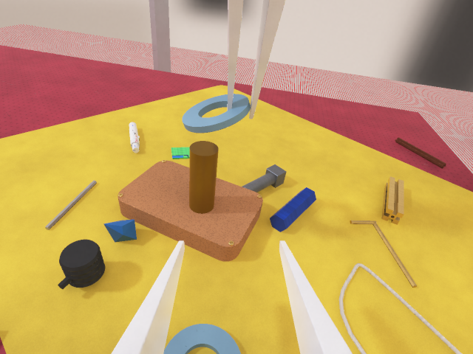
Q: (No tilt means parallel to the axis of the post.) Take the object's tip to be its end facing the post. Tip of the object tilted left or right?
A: Right
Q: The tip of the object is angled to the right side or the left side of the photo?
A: It is angled to the right side.
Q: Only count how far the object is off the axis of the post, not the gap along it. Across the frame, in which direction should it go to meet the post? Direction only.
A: left
